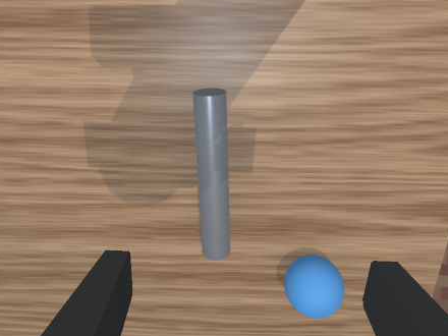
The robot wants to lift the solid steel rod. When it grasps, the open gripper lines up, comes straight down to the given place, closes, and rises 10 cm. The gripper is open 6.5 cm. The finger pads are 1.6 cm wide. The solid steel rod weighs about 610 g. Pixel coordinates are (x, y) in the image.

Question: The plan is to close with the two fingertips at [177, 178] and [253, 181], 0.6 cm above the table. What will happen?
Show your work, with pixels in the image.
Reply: Way in: clear.
The fingers overlap it by 2.0 cm from their tips.
Width at the pads: 2.7 cm
Once gripped, the pads press on it head-on.
Weight: about 610 g
Center of mass: [213, 178], 0.6 cm horizontally from the middle of where it's gripped
The pads can hold that.
Answer: It's held firmly, and lifts cleanly.
